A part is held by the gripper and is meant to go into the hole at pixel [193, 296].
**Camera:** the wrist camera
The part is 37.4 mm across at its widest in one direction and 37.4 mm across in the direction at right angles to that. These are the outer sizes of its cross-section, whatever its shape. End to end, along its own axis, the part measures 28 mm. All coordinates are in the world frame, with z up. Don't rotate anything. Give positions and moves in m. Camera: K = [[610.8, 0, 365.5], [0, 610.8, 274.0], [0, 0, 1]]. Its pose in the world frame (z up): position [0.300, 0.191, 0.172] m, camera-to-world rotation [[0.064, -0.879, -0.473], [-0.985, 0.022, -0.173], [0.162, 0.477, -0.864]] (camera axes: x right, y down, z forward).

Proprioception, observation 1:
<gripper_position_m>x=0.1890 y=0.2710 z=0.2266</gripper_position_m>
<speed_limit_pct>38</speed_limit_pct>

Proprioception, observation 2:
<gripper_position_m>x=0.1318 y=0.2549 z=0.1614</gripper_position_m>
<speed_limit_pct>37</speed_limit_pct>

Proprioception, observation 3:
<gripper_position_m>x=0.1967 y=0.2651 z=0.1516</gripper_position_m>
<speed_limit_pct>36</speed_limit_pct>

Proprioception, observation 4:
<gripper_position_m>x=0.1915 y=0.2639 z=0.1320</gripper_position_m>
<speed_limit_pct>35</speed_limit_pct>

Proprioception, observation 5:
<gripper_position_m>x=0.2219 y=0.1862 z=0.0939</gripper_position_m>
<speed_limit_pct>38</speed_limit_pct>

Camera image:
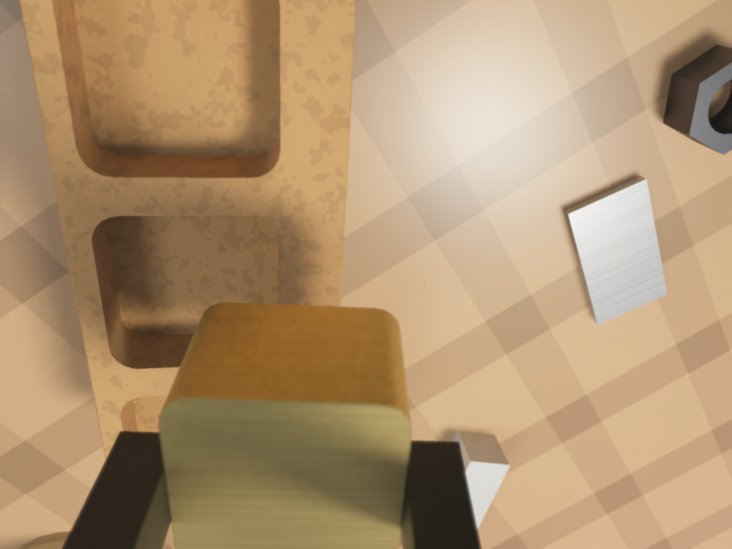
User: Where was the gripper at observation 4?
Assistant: x=0.1915 y=0.2639 z=0.1320
